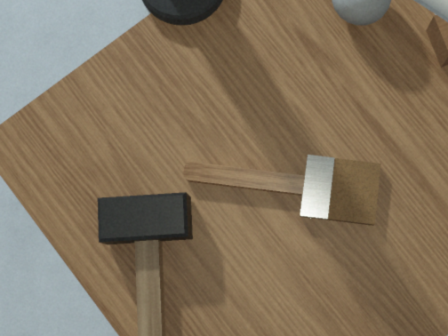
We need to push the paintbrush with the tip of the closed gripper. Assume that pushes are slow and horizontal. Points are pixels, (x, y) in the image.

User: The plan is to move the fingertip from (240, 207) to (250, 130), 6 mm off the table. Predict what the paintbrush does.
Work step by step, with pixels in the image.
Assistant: In the image, it goes mostly up.
The center of mass is at (305, 185).
The push's line passes left of the center of mass.
Pushing up, left of the center of mass, turns it clockwise.
Answer: It slides, and turns clockwise by about 35° (seen from above).
